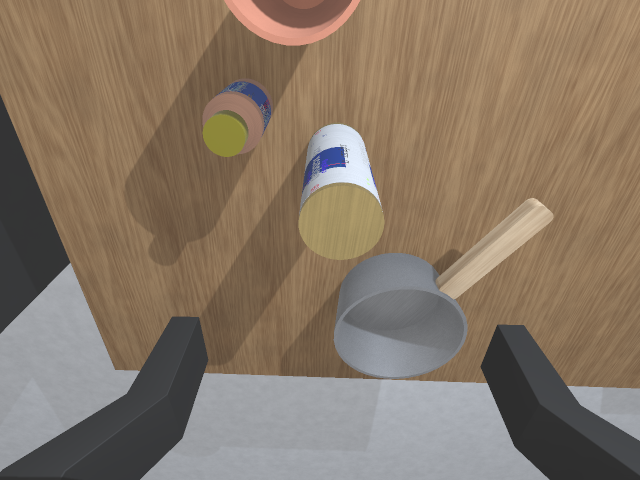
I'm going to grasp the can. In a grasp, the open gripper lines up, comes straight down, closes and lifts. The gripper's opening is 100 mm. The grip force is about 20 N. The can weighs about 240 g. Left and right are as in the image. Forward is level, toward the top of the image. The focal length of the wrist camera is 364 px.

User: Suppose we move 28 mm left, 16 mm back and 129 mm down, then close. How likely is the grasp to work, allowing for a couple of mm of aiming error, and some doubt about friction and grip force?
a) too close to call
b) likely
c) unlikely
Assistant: c
